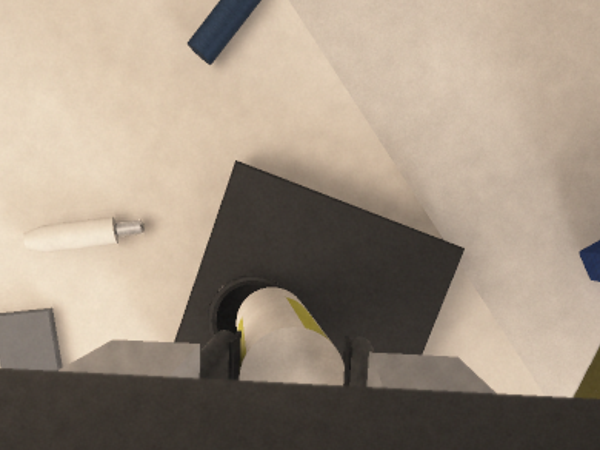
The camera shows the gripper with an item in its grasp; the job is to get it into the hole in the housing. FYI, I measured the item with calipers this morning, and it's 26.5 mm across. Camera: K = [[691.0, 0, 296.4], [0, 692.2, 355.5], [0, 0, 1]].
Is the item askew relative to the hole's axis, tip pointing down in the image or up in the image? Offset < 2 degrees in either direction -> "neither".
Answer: neither

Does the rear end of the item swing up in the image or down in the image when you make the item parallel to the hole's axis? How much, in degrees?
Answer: 0 degrees

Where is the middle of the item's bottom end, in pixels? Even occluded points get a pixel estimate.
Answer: [272, 322]

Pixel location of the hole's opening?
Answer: [252, 321]

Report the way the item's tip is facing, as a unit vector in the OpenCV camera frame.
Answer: [-0.09, -0.21, 0.97]

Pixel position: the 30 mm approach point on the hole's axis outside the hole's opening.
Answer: [255, 335]

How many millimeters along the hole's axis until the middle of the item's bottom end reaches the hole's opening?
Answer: Can't tell exactly from nearly end-on: roughly 0 to 27 mm. A side view would settle it.

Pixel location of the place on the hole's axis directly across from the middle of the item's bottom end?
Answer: [253, 323]

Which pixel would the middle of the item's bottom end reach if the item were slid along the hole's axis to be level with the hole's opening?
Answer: [271, 320]
